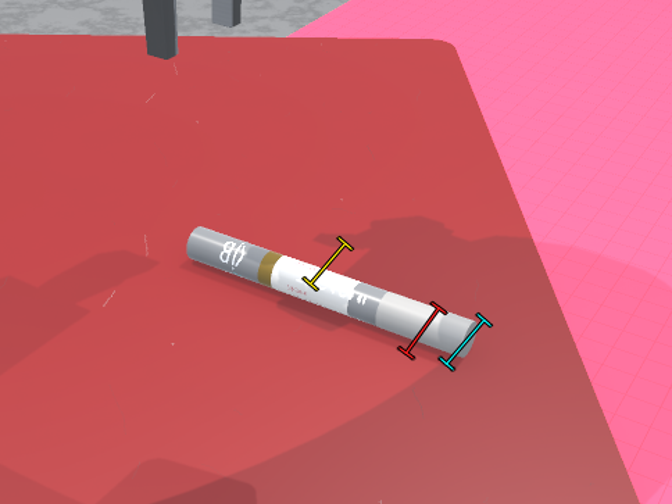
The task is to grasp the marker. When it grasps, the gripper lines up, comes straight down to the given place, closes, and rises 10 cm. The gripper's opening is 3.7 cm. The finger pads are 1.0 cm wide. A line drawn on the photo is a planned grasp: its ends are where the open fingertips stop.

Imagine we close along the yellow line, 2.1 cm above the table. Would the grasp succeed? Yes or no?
No
